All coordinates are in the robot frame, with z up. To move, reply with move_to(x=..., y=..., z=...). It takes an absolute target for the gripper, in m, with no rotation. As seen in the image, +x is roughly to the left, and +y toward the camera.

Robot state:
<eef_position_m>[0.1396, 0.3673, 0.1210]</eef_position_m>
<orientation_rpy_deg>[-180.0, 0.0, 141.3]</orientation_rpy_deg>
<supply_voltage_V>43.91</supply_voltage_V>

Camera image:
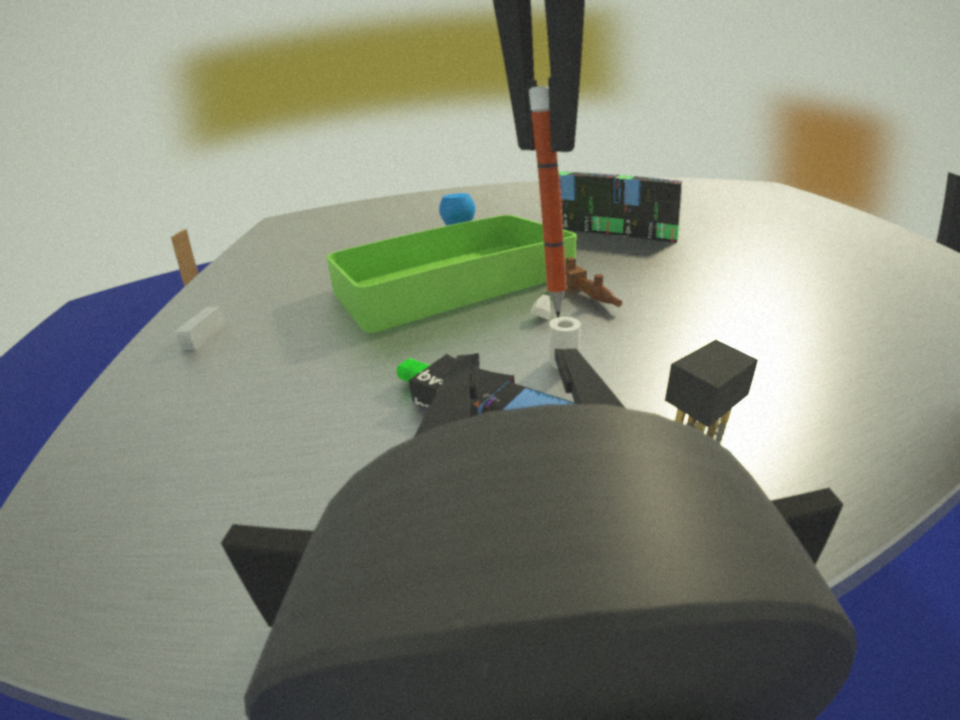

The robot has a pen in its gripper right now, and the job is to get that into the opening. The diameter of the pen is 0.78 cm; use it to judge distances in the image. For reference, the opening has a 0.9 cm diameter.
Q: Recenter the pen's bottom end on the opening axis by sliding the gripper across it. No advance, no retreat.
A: move_to(x=0.1361, y=0.3138, z=0.1210)
